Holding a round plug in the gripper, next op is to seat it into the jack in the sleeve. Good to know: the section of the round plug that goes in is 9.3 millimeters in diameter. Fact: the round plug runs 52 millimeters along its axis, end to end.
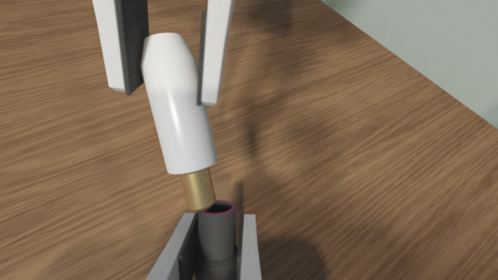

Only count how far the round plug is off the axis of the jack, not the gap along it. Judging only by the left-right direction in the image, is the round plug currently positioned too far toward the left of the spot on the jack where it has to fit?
Yes
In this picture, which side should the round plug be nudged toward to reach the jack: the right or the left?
It should be nudged toward the right.
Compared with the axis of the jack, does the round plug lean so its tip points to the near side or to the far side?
far side
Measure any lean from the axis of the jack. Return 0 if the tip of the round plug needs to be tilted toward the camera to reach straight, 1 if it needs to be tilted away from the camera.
0
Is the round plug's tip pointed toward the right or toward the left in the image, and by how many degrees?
Toward the right, 11°
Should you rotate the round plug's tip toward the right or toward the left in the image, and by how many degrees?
Toward the left, 11°
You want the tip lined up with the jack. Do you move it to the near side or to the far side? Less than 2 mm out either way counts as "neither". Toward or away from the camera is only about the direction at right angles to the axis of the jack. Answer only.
neither
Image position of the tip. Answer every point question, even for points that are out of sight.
(202,206)
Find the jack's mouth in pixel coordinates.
(217,206)
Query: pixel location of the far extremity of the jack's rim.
(216,201)
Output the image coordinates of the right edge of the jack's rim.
(232,206)
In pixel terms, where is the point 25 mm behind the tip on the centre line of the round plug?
(184,130)
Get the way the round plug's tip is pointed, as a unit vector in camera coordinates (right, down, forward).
[0.18, 0.97, 0.18]
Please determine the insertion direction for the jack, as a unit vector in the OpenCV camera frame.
[-0.01, 0.99, 0.12]
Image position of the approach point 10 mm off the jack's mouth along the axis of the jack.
(217,177)
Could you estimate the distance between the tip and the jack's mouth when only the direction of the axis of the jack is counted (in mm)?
1
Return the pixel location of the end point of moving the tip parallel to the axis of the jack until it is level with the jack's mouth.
(202,208)
